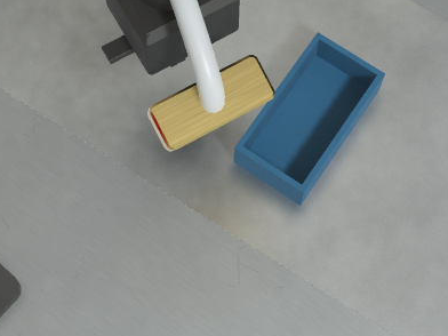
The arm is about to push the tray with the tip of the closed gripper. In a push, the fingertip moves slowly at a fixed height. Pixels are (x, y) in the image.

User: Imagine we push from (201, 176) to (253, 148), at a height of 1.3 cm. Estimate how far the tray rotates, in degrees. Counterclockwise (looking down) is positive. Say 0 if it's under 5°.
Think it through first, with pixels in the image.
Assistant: In the image, it goes mostly right.
The center of mass is at (308, 119).
The push's line passes through the center of mass.
Pushing right, through the center of mass, slides it with almost no turn.
Answer: 0
